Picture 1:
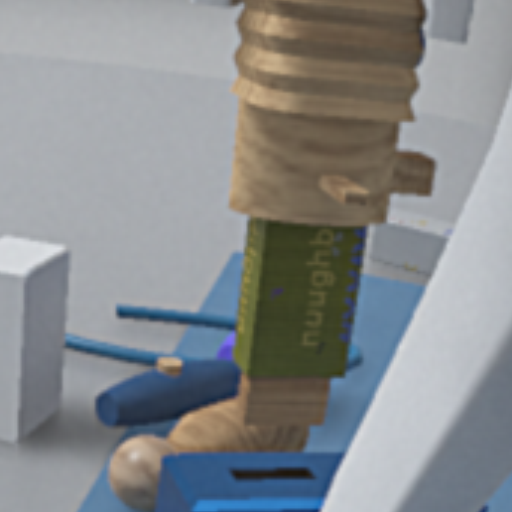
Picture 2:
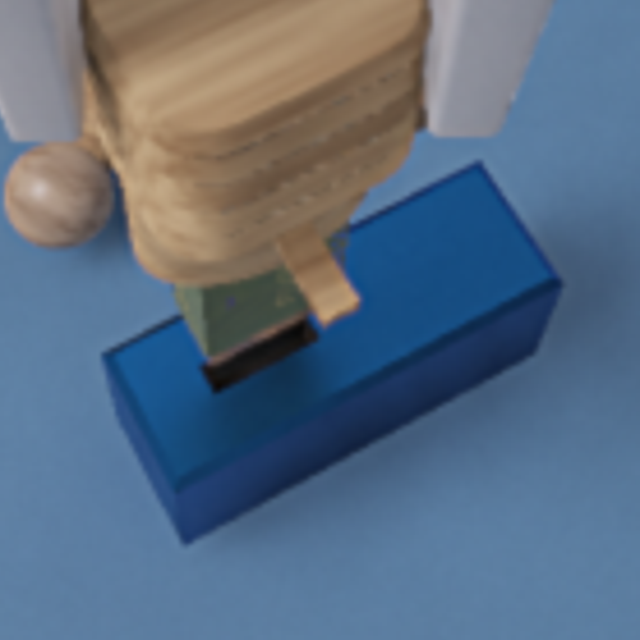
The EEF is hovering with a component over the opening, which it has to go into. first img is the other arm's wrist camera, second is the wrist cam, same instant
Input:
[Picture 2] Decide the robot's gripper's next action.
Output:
It's lined up and straight, so guide it straight in.
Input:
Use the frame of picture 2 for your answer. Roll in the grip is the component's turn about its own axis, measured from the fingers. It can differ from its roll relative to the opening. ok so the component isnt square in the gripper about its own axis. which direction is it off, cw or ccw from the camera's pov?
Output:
ccw
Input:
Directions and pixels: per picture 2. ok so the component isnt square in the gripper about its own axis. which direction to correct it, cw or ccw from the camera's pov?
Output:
cw
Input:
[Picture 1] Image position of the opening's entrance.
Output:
[272, 473]
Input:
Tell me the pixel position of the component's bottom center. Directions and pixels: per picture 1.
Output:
[280, 421]
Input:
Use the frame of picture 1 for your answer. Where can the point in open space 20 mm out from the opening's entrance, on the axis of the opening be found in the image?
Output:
[289, 363]
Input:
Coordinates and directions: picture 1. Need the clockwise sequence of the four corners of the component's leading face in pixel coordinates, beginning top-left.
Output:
[238, 416], [313, 416], [321, 426], [245, 426]
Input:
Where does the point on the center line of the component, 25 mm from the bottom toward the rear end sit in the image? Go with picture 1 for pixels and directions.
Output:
[300, 277]
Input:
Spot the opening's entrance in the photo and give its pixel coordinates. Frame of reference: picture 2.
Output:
[260, 352]
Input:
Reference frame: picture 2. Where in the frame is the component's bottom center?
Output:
[258, 324]
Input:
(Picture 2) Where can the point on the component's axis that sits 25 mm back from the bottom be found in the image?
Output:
[257, 242]
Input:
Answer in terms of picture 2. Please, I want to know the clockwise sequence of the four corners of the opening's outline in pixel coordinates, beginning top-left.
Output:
[197, 365], [304, 309], [321, 339], [214, 395]
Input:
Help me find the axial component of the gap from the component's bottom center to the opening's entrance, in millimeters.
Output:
9.6
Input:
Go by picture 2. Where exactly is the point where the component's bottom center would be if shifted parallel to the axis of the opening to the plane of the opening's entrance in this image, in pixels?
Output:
[258, 351]
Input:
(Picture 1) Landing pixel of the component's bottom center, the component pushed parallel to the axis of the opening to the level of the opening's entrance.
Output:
[271, 473]
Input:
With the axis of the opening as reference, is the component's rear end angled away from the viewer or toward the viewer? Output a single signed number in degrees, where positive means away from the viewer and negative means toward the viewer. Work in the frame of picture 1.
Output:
0
